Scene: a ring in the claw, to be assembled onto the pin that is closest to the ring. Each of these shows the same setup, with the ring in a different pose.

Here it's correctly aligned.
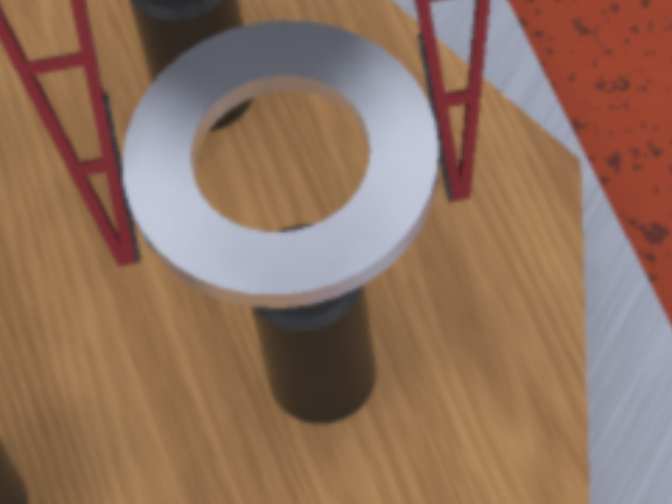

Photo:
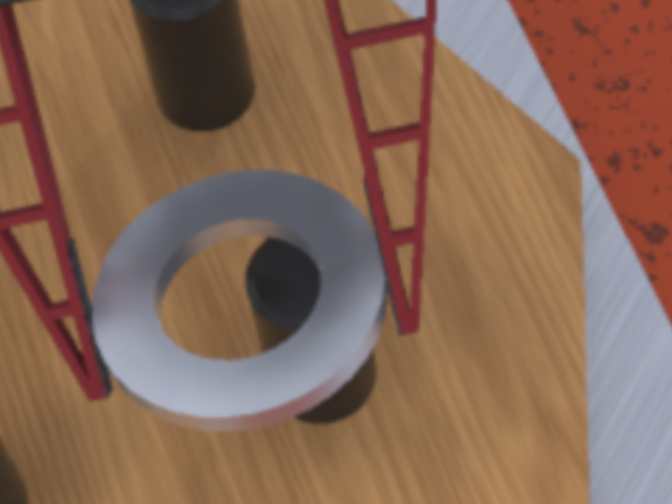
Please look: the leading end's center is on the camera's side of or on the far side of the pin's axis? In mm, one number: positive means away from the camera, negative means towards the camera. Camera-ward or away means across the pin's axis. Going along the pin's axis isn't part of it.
-8.8
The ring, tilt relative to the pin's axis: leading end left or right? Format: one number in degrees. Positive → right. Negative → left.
4
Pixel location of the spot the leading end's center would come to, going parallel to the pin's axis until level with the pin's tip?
(247, 322)
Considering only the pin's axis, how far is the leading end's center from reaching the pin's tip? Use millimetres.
9.0 mm

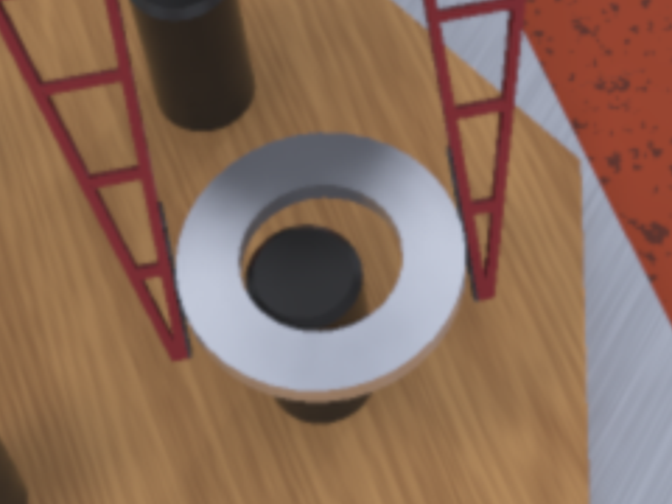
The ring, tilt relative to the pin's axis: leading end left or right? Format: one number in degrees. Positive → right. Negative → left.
0
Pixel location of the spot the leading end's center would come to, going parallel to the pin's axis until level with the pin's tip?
(323, 272)
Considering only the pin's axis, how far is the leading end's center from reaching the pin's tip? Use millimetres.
1.2 mm

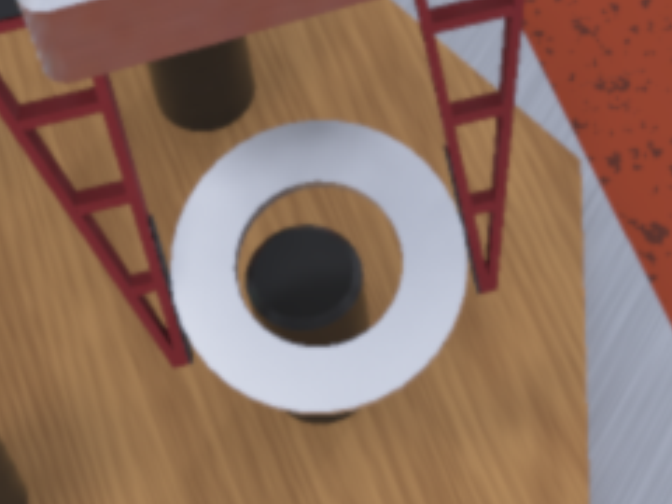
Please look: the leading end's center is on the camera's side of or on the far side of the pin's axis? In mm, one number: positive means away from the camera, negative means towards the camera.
-5.4
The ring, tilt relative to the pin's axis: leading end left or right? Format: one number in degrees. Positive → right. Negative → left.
3
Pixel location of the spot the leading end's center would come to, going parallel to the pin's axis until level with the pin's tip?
(325, 291)
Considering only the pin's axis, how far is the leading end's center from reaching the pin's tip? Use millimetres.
10.9 mm
